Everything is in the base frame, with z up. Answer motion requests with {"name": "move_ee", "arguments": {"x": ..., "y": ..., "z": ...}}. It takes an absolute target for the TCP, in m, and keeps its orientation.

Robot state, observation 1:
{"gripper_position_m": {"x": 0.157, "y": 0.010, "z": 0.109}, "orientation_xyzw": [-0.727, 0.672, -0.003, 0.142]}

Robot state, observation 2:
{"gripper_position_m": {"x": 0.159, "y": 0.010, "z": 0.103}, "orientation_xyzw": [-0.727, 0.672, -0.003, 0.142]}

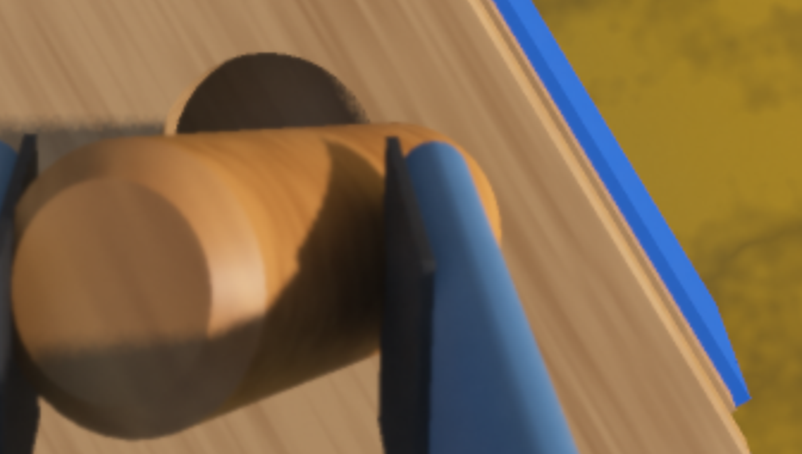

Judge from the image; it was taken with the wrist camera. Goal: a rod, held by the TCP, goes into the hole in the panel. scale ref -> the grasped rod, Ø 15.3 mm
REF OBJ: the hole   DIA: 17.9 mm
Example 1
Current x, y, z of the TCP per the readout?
{"x": 0.159, "y": 0.010, "z": 0.103}
